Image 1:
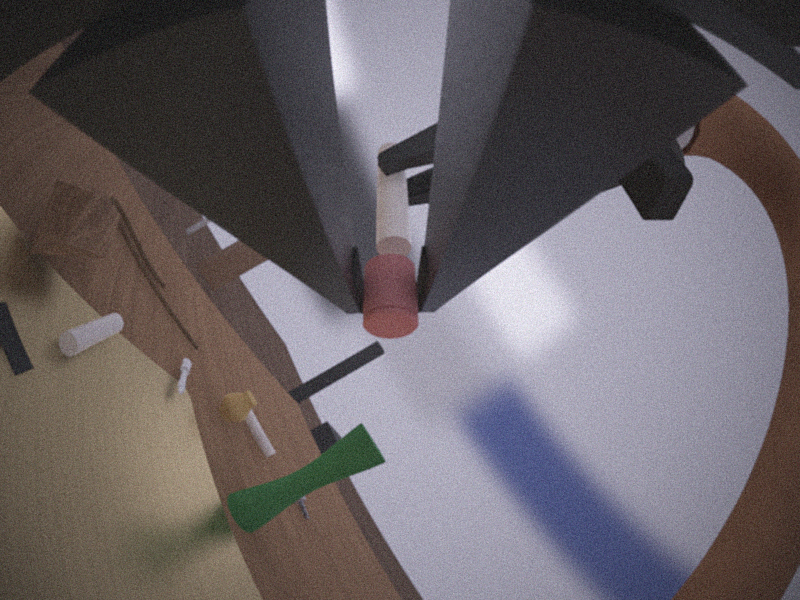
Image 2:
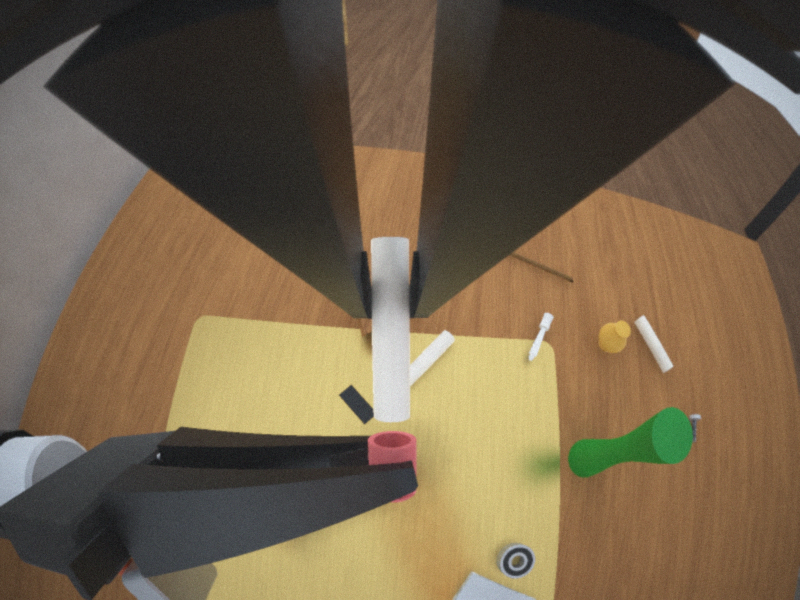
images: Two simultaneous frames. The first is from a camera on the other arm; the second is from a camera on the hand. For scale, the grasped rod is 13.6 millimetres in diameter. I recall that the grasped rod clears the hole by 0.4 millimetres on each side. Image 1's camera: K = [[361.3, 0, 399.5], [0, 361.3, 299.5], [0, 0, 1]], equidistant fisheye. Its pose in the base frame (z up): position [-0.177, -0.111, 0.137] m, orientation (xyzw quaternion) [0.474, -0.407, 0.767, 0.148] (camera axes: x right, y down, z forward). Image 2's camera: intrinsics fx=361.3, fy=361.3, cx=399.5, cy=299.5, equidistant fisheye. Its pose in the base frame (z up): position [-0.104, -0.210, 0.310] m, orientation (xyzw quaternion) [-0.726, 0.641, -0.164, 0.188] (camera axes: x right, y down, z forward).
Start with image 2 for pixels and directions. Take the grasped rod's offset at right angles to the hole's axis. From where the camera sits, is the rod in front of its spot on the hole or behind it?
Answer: in front

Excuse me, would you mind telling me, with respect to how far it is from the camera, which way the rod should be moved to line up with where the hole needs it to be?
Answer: Farther from the camera

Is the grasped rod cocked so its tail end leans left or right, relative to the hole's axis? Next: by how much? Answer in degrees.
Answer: Left, 0.1°
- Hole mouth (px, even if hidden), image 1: (389, 269)
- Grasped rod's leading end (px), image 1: (393, 248)
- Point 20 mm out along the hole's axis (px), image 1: (389, 230)
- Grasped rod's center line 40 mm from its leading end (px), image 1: (391, 183)
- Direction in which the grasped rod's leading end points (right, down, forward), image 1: [0.03, 0.84, -0.54]
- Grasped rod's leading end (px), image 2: (392, 416)
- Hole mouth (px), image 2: (392, 439)
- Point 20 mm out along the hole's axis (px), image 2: (391, 390)
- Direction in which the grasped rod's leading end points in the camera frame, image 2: [0.01, 1.00, 0.02]
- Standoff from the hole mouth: 11 mm
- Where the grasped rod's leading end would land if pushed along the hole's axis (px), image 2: (392, 441)
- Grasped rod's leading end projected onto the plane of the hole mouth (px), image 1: (394, 269)

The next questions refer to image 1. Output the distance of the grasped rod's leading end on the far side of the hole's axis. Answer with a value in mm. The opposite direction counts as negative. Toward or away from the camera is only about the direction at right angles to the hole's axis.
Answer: 0
